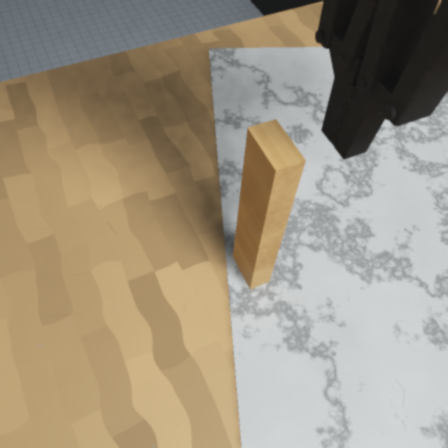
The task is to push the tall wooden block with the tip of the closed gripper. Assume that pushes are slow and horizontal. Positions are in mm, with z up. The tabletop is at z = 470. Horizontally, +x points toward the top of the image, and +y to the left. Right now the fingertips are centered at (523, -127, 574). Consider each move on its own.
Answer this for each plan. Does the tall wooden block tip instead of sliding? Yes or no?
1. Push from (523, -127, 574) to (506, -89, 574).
Yes
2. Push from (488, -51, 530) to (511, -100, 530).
Yes
